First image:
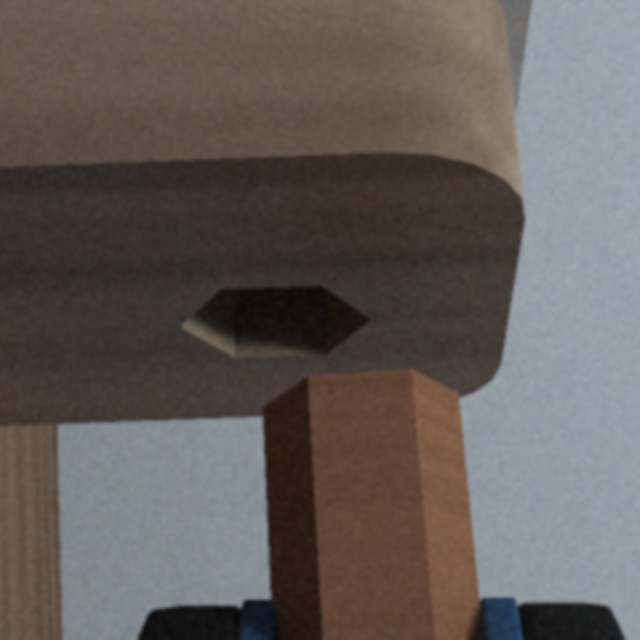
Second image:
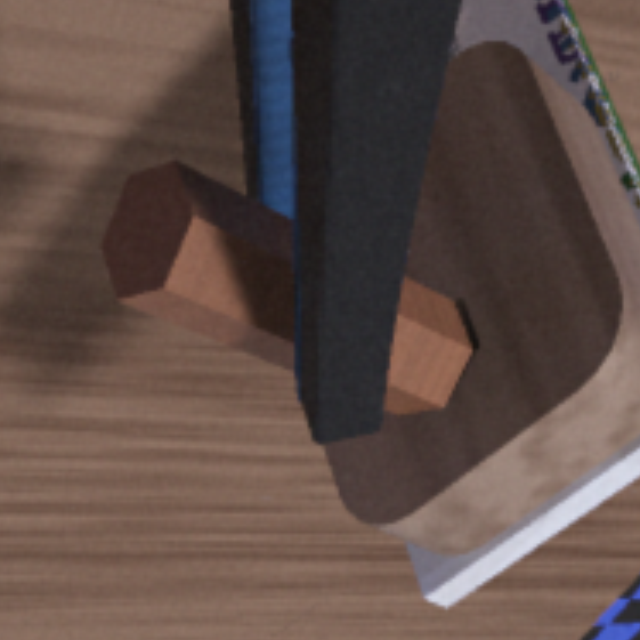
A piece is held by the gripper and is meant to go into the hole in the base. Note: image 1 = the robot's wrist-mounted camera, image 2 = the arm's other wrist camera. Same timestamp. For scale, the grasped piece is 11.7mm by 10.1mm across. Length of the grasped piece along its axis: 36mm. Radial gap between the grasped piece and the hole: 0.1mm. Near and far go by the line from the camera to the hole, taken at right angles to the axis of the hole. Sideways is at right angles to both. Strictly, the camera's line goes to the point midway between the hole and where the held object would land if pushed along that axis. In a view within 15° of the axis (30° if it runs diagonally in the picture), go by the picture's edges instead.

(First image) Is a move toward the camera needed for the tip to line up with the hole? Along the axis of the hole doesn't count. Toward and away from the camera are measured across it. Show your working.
The first image: tip at (360, 400), hole at (276, 323)
The second image: tip at (425, 359), hole at (432, 352)
Let g be the gap along the axis, d the offset away from the first image's camera, and s the offset to the right in the first image
s ≈ 5.0 mm
In the first image it looks 4.6 mm out along the axis: 0.91 g + 0.41 d - 0.01 s = 4.6
In the second image it looks 0.9 mm across the axis (down is positive): 0.85 d + 0.53 s = 0.9
Solving: g = 6.0 mm, d = -2.1 mm
Answer: no

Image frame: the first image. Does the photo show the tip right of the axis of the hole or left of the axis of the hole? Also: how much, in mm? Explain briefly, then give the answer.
Tip at (360, 400), hole at (276, 323)
Gap along the axis ≈ 6.1 mm
Pushed straight in, it lands at (356, 306)
Its miss has a component of 81.2 px right
Scale that way ≈ 16.22 px/mm
Offset = 81.2 / 16.22 = 5.0 mm
Answer: right, 5.0 mm

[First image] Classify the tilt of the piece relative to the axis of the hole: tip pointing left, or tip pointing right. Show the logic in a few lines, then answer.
Tip at (360, 400)
10 mm back along its center line: (372, 570)
If it were straight, that would be at (367, 568)
The difference has a component of 6.0 px right
At about 17.79 px/mm, that's 6.0 / 17.79 = 0.3 mm
Its back end leans asin(0.3 / 10) = 2° that way, so its tip points left
Answer: left

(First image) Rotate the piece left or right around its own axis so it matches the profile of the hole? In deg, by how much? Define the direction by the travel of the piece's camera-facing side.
0°

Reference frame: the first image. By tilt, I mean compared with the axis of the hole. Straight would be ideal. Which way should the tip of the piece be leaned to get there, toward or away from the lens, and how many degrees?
Away from the lens, 3°

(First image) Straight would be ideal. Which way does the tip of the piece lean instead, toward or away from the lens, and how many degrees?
Toward the lens, 3°
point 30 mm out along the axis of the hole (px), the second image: (229, 231)
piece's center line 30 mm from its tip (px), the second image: (198, 255)
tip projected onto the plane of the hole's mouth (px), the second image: (461, 380)
